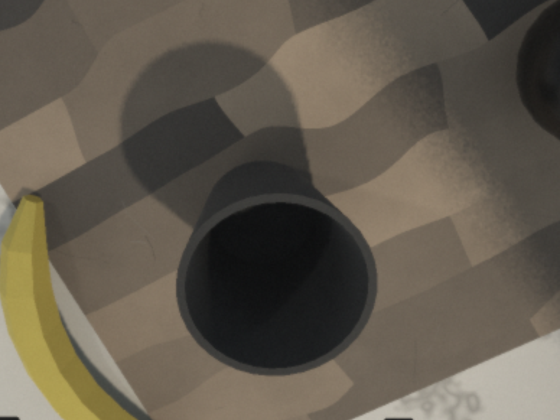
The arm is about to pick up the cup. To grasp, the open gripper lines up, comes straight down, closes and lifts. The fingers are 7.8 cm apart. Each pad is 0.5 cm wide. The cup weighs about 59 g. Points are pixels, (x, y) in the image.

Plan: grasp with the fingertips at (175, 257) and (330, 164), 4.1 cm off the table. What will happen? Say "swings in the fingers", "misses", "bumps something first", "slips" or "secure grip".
secure grip
